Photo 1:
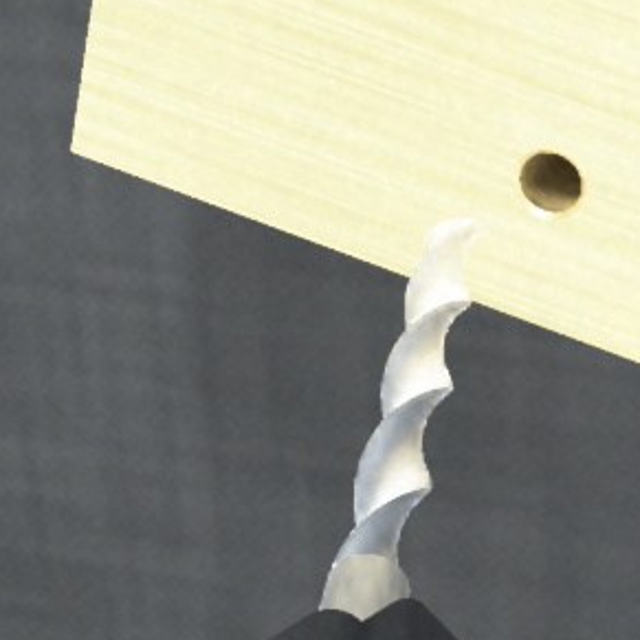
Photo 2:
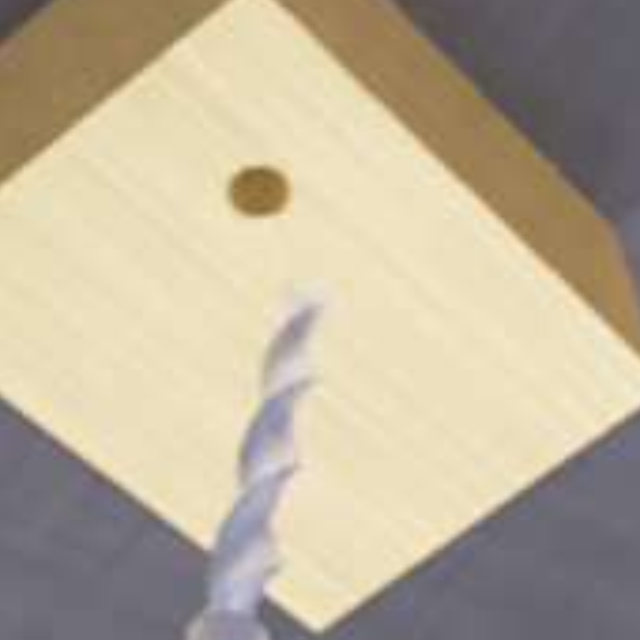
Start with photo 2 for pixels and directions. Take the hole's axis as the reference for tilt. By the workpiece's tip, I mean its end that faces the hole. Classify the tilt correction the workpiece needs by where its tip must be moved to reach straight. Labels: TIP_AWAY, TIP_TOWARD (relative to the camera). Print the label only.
TIP_TOWARD

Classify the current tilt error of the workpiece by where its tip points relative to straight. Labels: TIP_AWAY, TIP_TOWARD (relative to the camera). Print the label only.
TIP_AWAY

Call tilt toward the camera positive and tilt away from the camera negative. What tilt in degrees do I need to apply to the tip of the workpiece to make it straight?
+9°

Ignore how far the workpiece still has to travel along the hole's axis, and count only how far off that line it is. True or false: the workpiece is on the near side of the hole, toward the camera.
False

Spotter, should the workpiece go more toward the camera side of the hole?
Yes

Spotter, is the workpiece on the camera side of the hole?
No

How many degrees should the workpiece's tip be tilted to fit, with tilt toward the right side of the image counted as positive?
-10°

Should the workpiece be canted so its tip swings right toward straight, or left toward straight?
Left

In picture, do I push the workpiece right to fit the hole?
No

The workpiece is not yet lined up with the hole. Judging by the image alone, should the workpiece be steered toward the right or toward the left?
Toward the left

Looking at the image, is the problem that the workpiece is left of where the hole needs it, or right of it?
It's right of it.
